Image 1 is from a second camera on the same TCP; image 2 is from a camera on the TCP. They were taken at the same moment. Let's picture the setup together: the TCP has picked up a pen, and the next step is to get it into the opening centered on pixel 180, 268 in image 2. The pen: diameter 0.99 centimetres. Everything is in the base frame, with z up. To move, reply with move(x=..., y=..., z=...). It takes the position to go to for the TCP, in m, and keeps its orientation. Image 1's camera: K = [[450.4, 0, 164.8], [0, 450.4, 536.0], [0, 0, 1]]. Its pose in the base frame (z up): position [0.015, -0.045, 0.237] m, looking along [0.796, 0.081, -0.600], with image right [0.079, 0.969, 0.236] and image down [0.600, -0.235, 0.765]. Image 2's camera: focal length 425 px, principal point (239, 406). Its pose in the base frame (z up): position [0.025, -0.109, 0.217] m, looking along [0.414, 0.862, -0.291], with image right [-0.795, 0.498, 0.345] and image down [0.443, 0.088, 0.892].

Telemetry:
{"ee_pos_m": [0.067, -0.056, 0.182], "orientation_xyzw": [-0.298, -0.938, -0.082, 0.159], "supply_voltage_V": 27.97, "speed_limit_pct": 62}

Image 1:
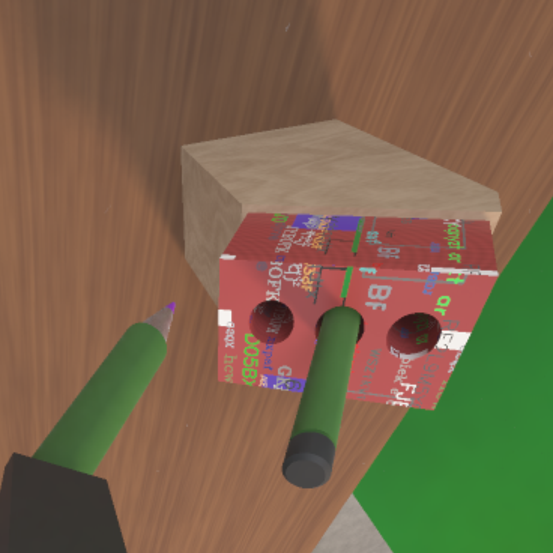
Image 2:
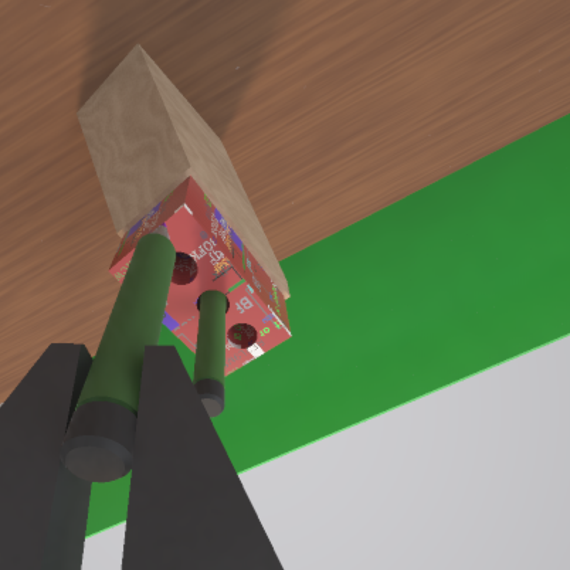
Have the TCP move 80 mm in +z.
move(x=0.067, y=-0.056, z=0.262)
